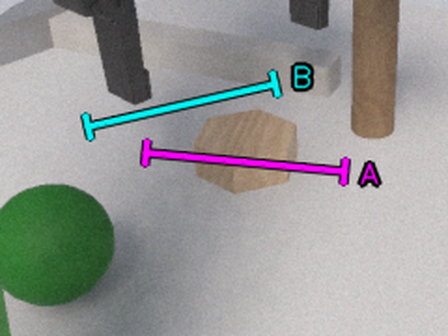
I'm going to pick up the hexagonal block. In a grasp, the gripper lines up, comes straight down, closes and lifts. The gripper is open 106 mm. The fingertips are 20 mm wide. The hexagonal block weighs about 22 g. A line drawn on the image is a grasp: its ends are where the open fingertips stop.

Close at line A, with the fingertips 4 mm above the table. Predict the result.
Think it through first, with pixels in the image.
Open fingertips: [146, 152] and [344, 171]
Way in: clear.
The fingers overlap it by 15 mm from their tips.
Width at the pads: 47 mm
Once gripped, the pads press on it head-on.
Weight: about 22 g
Center of mass: [247, 149], 5 mm horizontally from the middle of where it's gripped
The pads can hold that.
Answer: It's held firmly, and lifts cleanly.
